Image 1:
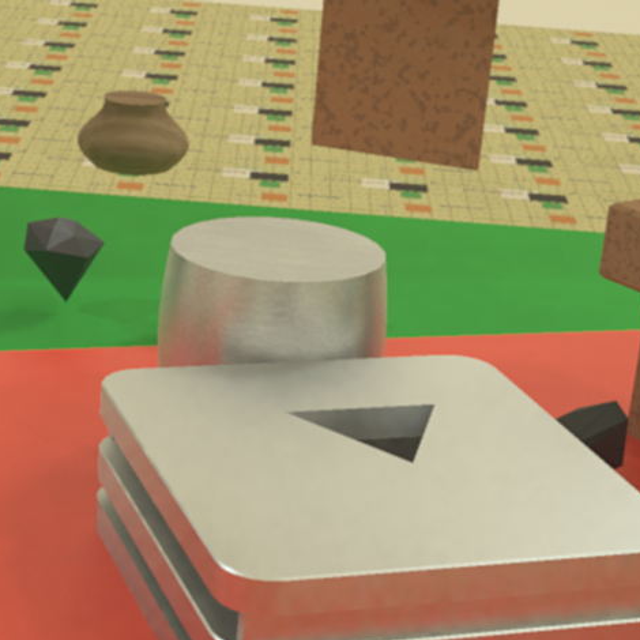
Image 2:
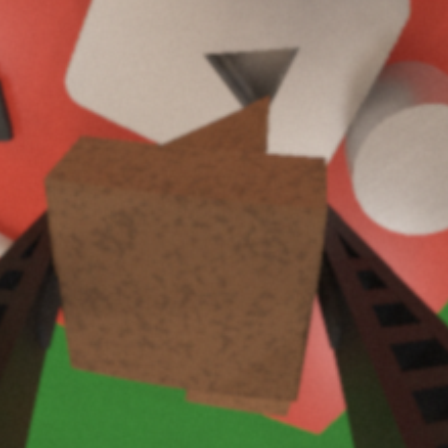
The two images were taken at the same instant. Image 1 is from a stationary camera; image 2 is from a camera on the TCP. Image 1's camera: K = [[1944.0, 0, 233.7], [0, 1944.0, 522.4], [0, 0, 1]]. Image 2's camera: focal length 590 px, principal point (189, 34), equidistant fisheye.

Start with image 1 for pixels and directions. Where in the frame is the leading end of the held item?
(407, 147)

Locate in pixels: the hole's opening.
(377, 425)

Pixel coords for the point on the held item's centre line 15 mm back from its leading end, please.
(415, 66)

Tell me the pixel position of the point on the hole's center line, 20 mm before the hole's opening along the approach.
(387, 330)

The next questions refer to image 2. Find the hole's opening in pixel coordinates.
(253, 77)

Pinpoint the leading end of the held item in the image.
(230, 152)

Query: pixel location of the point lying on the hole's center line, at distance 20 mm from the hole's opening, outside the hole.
(246, 99)

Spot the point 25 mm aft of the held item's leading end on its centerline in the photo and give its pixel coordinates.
(213, 204)

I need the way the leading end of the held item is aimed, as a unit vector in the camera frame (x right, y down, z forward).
[0.20, -0.26, 0.94]

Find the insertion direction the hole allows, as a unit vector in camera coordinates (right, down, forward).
[0.20, -0.26, 0.94]

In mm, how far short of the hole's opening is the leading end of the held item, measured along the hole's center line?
56 mm

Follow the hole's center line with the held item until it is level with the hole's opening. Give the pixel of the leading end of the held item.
(253, 77)

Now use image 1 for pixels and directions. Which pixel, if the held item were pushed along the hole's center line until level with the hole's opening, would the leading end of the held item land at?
(377, 425)

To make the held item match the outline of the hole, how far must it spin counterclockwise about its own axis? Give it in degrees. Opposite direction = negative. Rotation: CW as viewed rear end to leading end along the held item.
-22

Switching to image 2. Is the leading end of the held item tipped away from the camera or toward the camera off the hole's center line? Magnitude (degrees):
0°
